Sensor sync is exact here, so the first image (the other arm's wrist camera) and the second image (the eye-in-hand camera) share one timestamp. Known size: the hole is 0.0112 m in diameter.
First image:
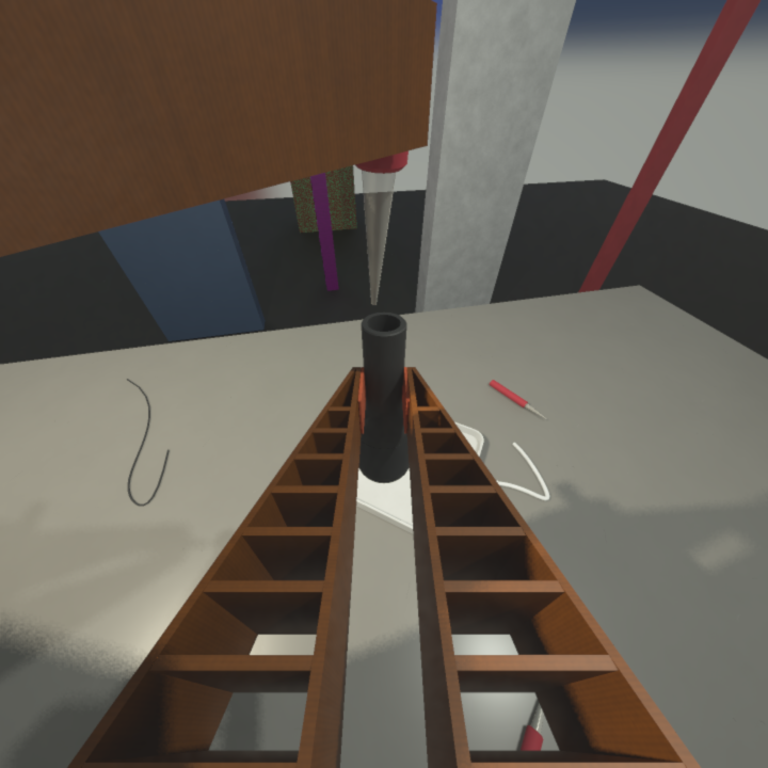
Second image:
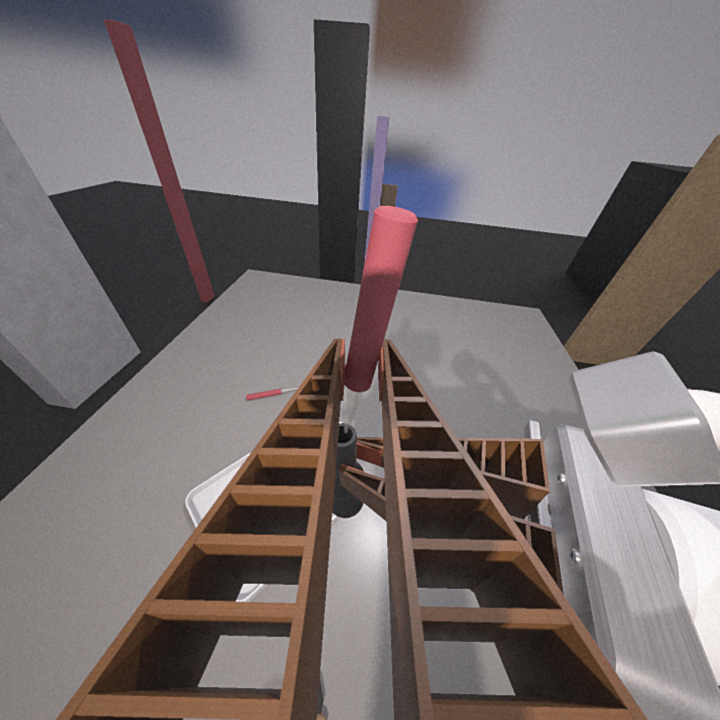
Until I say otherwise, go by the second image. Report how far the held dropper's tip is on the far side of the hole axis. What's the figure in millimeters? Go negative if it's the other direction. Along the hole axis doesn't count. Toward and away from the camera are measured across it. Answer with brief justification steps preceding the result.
The second image: tip at x=345, y=431, hole at x=342, y=434
The first image: tip at x=373, y=303, hole at x=383, y=322
Let g be the gap along the axis, d the offset away from the second image's camera, and s the offset to the right in the second image
s ≈ 1.9 mm
In the second image it looks 1.3 mm out along the axis: 0.56 g + 0.83 d - 0.01 s = 1.3
In the first image it looks 5.7 mm out along the axis: 0.87 g + 0.22 d - 0.45 s = 5.7
Solving: g = 8.6 mm, d = -4.2 mm
Final answer: -4.2
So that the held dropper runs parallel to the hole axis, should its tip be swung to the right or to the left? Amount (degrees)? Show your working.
Tip at x=345, y=431
50 mm back along its center line: x=363, y=356
If it were straight, that would be at x=342, y=355
The difference has a component of 20.5 px to the right
At about 2.58 px/mm, that's 20.5 / 2.58 = 7.9 mm
Its back end leans asin(7.9 / 50) = 9° that way, so its tip points to the left
Final answer: Right, 9°
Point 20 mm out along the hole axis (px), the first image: x=383, y=261
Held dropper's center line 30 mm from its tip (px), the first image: x=378, y=192
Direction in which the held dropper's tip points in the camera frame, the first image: [-0.06, 0.64, 0.77]
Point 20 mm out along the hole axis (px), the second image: x=341, y=410
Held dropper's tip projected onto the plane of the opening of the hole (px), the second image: x=346, y=441
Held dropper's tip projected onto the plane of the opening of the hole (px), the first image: x=374, y=328
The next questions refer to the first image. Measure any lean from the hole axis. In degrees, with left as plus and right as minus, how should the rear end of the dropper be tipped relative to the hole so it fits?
+3°
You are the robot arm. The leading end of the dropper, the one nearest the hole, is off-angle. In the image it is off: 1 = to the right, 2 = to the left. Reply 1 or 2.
2
